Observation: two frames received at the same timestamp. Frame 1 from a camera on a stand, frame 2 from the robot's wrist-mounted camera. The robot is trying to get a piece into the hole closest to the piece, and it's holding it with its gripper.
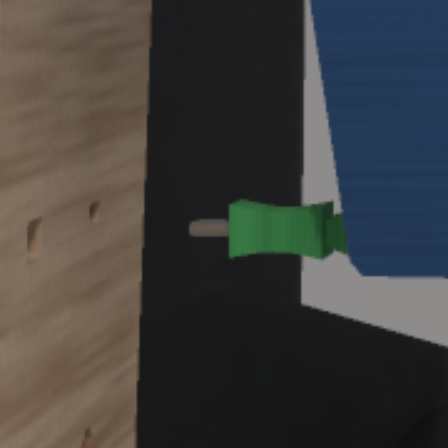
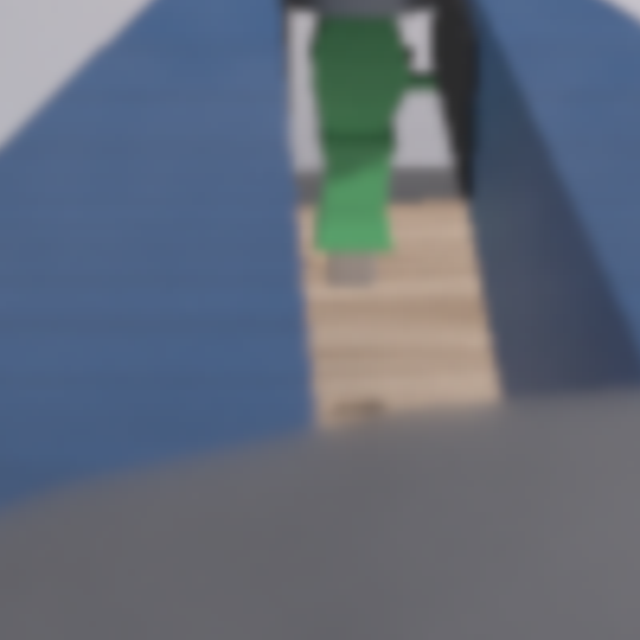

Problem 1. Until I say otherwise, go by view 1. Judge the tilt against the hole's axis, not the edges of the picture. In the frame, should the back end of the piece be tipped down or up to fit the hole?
down

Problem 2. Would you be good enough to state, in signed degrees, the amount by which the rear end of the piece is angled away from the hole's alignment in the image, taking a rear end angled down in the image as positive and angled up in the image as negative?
-2°

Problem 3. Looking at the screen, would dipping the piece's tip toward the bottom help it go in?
No

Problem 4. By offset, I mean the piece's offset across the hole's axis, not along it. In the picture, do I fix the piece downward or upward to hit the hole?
Fix it upward in the picture.

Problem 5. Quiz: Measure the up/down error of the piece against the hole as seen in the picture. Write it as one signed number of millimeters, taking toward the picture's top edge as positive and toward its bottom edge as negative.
-1.1 mm
